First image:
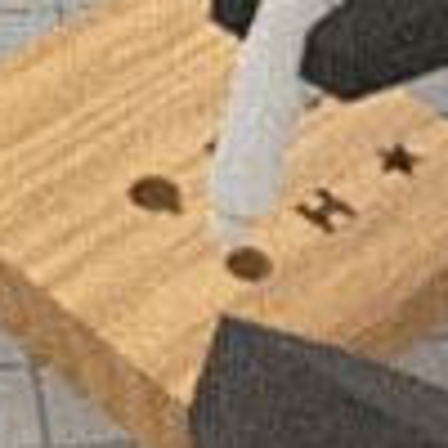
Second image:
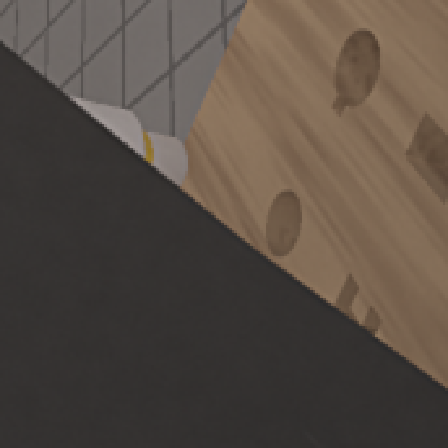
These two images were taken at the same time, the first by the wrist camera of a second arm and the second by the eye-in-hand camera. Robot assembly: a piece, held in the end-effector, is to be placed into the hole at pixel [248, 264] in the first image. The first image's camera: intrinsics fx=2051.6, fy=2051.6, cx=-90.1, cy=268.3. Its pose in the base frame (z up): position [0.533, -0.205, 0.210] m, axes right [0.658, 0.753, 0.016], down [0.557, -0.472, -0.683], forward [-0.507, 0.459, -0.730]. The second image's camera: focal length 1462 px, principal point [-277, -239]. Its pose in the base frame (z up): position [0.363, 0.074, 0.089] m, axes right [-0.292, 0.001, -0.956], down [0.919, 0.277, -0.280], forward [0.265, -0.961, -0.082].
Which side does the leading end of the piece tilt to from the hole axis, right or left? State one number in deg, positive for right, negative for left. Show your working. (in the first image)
Leading end at [229, 232]
30 mm back along its center line: [284, 35]
If it were straight, that would be at [263, 53]
The difference has a component of 17.7 px right
At about 8.63 px/mm, that's 17.7 / 8.63 = 2.1 mm
Its back end leans asin(2.1 / 30) = 4° that way, so its leading end points left
Answer: -4
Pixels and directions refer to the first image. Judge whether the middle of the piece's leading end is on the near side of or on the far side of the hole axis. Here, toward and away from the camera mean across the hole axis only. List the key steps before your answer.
The first image: leading end at [229, 232], hole at [248, 264]
The second image: leading end at [171, 166], hole at [283, 223]
Let g be the gap along the axis, d the offset away from the first image's camera, and s the offset to the right in the first image
s ≈ -3.1 mm
In the first image it looks 3.5 mm out along the axis: 0.7 g + 0.72 d + 0.01 s = 3.5
In the second image it looks 10.8 mm out along the axis: 0.88 g - 0.48 d - 0.07 s = 10.8
Solving: g = 9.6 mm, d = -4.4 mm
Answer: near side
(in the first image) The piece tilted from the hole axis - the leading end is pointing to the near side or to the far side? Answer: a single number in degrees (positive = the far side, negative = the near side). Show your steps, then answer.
Leading end at [229, 232]
30 mm back along its center line: [284, 35]
If it were straight, that would be at [263, 53]
The difference has a component of 22.9 px to the far side
At about 5.5 px/mm, that's 22.9 / 5.5 = 4.2 mm
Its back end leans asin(4.2 / 30) = 8° that way, so its leading end points to the near side
Answer: -8
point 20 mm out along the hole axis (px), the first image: [270, 154]
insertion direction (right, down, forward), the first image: [-0.02, 0.68, 0.73]
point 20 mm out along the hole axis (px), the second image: [86, 169]
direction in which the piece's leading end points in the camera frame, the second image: [0.94, 0.26, 0.23]
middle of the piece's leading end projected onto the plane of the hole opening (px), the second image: [262, 191]
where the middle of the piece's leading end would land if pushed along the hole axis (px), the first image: [220, 283]
